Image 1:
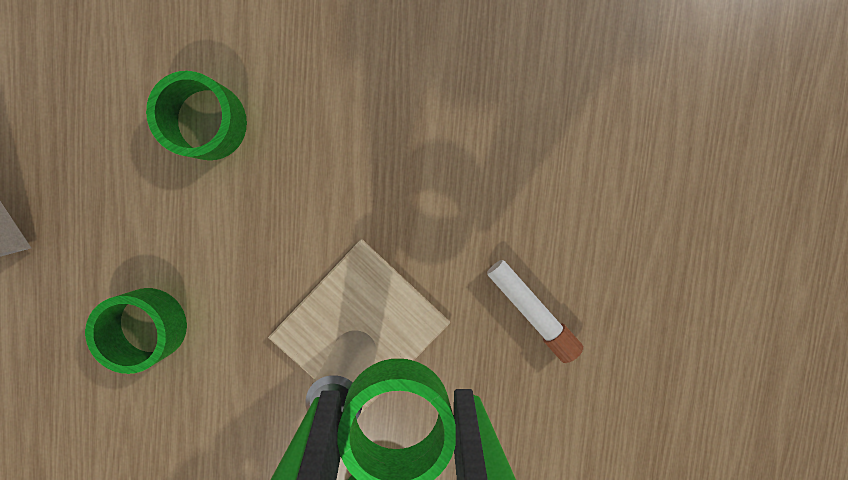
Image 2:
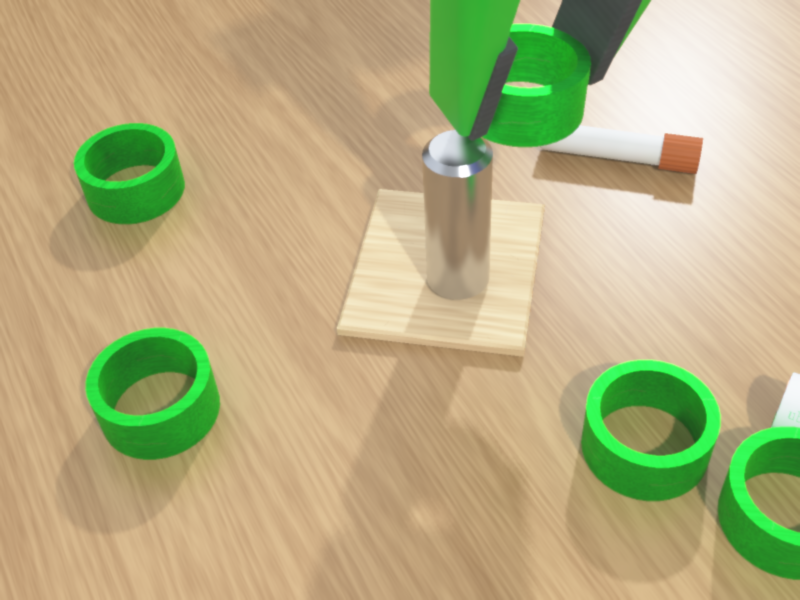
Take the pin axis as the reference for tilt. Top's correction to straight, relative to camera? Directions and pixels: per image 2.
2° toward the camera.
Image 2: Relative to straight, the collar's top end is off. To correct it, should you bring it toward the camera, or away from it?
toward
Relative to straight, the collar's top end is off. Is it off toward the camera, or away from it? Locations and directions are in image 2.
away
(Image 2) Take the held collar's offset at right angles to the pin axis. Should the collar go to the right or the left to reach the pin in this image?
The left
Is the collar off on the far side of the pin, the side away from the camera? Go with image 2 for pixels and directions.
Yes
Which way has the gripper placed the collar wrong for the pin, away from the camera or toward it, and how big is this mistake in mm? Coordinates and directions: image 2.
Away from the camera, 13.5 mm.
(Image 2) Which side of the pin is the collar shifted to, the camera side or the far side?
The far side, 13.5 mm.
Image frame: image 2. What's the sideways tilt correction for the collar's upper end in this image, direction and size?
Left, 2°
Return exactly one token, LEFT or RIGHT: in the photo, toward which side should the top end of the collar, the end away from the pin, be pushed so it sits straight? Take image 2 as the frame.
LEFT
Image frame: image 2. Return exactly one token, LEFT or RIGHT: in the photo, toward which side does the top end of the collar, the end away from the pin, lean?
RIGHT
